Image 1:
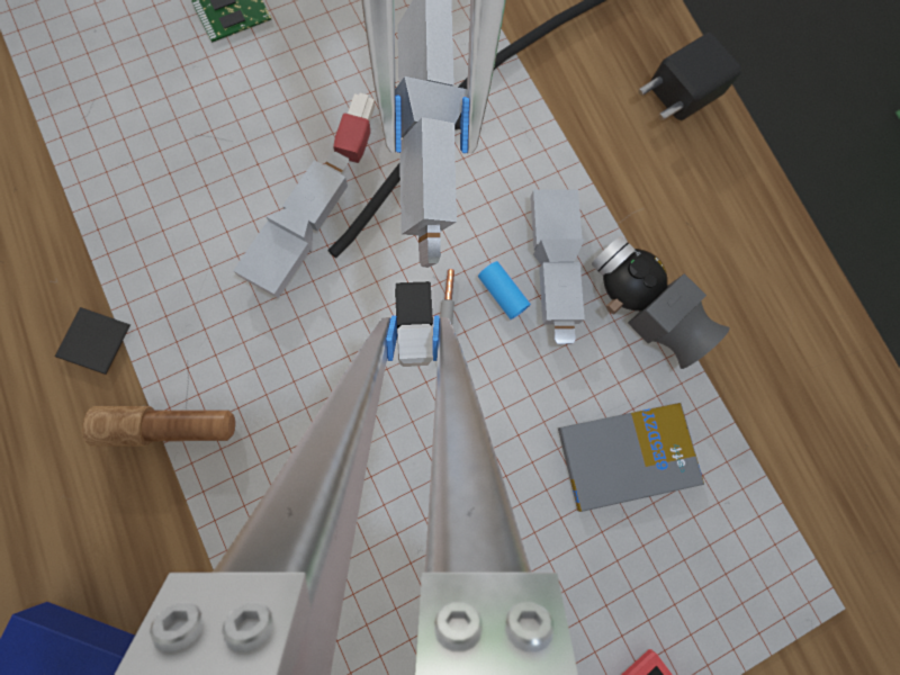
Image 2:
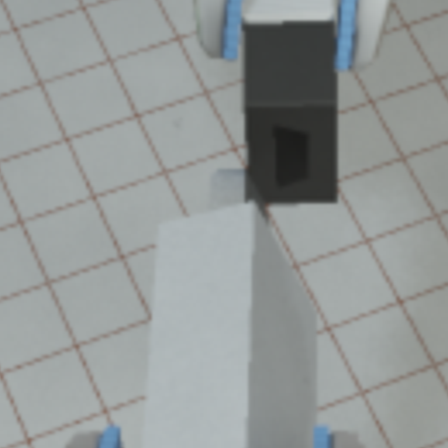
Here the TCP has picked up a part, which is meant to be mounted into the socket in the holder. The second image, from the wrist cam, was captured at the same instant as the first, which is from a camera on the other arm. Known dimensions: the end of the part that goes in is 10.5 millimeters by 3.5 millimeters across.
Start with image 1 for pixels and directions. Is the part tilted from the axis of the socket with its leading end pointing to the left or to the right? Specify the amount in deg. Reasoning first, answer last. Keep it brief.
Leading end at (428, 265)
50 mm back along its center line: (425, 110)
If it were straight, that would be at (419, 113)
The difference has a component of 6.0 px to the right
At about 3.13 px/mm, that's 6.0 / 3.13 = 1.9 mm
Its back end leans asin(1.9 / 50) = 2° that way, so its leading end points to the left
=> Left, 2°

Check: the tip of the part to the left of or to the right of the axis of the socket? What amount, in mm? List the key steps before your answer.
Leading end at (428, 265), socket at (411, 287)
Gap along the axis ≈ 6.4 mm
Pushed straight in, it lands at (430, 285)
Its miss has a component of 18.3 px to the right
Scale that way ≈ 3.23 px/mm
Offset = 18.3 / 3.23 = 5.7 mm
=> Right, 5.7 mm

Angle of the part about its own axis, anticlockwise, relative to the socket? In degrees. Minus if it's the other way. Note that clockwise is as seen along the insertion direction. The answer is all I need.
19

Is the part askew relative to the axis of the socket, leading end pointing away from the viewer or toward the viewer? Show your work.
Leading end at (428, 265)
50 mm back along its center line: (425, 110)
If it were straight, that would be at (419, 113)
The difference has a component of 3.0 px toward the viewer
At about 1.55 px/mm, that's 3.0 / 1.55 = 1.9 mm
Its back end leans asin(1.9 / 50) = 2° that way, so its leading end points away from the viewer
=> Away

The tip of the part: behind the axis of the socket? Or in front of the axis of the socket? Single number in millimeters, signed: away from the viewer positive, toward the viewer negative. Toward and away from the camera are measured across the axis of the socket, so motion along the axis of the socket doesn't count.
-1.8

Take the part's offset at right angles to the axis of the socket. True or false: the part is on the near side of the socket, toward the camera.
True
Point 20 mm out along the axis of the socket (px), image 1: (408, 225)
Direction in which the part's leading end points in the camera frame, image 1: [0.03, 1.00, -0.09]
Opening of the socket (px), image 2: (292, 157)
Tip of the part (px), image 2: (243, 189)
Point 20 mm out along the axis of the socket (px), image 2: (297, 297)
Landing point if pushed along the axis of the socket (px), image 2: (242, 145)

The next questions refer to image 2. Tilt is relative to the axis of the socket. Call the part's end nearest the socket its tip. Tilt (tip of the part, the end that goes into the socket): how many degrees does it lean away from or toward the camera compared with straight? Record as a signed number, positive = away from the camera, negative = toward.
2°

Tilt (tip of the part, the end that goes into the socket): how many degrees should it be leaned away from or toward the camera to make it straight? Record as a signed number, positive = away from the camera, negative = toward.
-2°
